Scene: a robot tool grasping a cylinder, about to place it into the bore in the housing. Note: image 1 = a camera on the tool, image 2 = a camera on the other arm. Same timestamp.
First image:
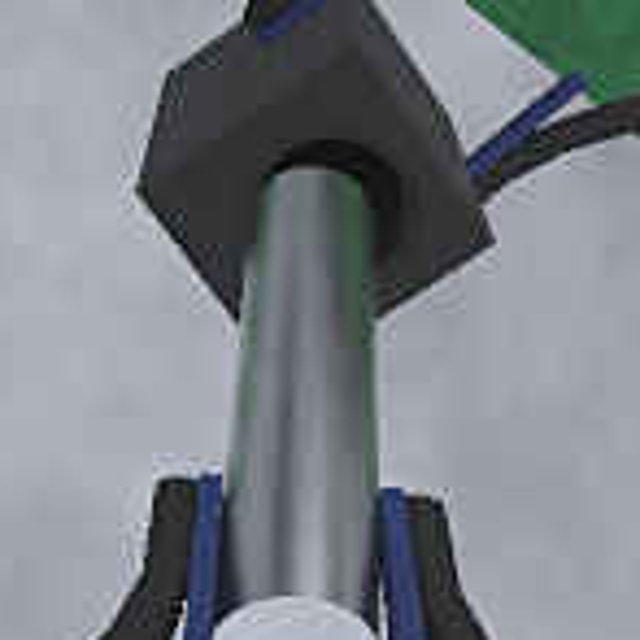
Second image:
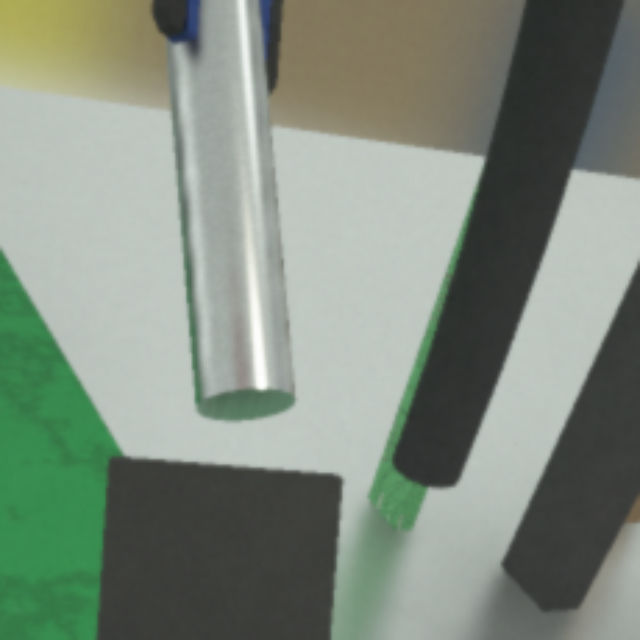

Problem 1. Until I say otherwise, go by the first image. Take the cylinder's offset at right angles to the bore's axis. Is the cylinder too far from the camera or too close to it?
Too close to the camera, by 2.9 mm.

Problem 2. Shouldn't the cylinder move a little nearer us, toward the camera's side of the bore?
No

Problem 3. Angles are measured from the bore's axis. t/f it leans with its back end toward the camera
false

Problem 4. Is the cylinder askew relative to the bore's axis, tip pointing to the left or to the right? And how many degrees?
Right, 3.1 degrees

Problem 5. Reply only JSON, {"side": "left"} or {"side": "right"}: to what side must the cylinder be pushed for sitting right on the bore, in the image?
{"side": "right"}

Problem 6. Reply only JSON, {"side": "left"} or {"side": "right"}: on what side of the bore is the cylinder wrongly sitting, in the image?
{"side": "left"}
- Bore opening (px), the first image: [332, 216]
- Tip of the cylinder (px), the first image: [312, 222]
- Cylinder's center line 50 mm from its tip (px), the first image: [302, 478]
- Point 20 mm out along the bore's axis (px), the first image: [337, 268]
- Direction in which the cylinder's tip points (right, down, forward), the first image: [0.00, -0.61, 0.80]
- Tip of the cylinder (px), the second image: [245, 405]
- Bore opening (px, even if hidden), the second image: [215, 475]
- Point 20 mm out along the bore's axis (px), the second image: [225, 339]
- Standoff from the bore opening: 1.08 cm
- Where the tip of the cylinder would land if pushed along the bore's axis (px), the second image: [240, 478]
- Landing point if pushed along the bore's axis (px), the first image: [311, 195]
